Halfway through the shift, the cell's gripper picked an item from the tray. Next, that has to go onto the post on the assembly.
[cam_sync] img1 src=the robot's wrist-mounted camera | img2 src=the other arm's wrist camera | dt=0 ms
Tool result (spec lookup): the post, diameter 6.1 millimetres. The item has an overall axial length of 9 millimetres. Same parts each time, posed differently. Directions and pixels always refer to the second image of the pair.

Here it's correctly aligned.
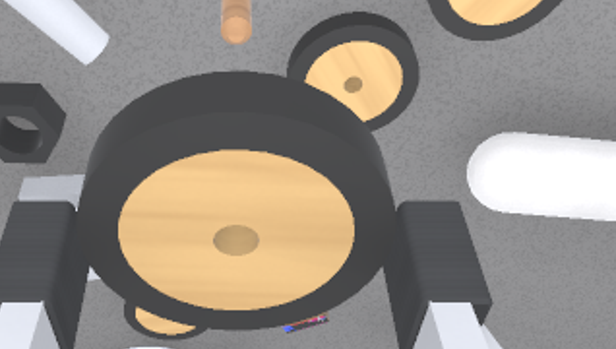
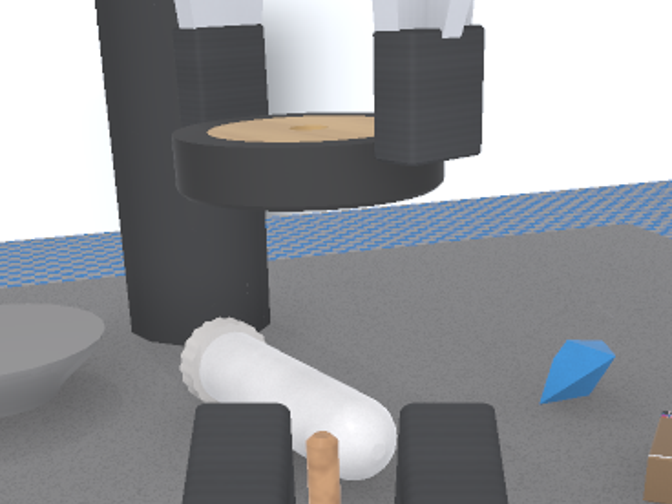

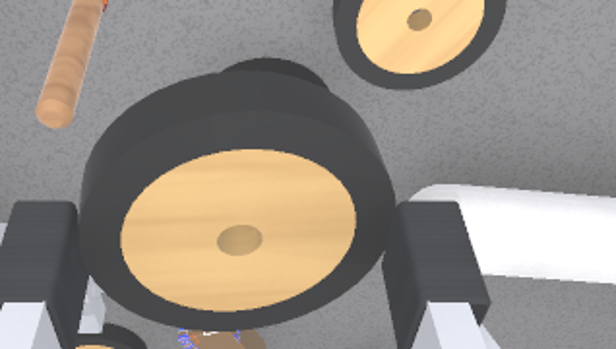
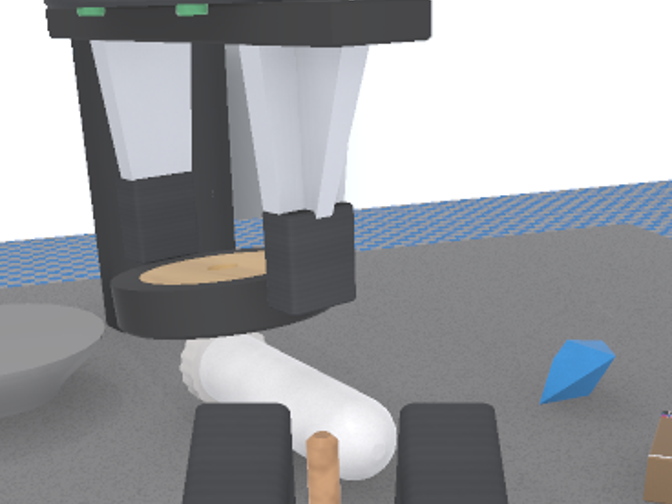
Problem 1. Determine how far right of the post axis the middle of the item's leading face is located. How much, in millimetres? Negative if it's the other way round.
-16.2

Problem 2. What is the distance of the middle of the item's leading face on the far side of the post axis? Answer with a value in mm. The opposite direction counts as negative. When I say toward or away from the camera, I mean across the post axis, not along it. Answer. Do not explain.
25.0
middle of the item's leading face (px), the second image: (229, 312)
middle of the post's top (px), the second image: (321, 434)
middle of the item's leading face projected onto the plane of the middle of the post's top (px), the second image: (236, 390)

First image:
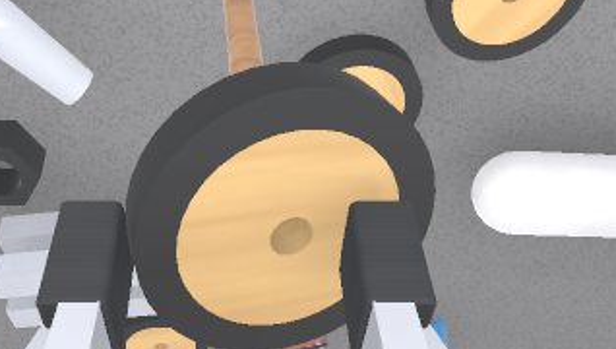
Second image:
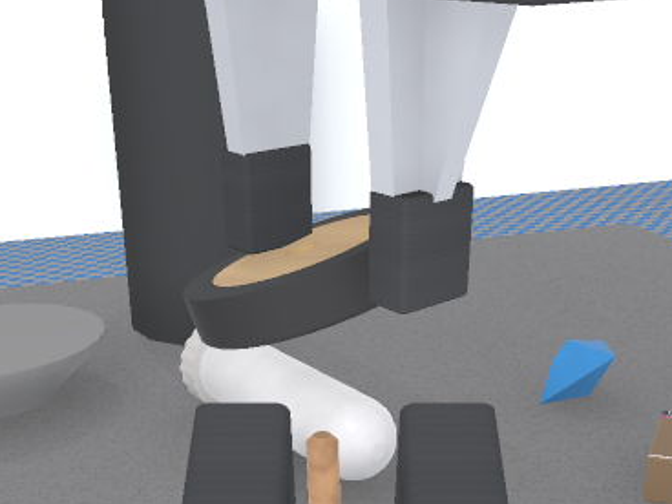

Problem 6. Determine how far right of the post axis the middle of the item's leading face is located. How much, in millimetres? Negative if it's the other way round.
0.5

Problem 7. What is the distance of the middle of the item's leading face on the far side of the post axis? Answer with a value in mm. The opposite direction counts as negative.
2.0
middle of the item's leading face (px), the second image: (318, 298)
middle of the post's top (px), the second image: (321, 434)
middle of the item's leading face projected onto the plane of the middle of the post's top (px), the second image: (324, 430)
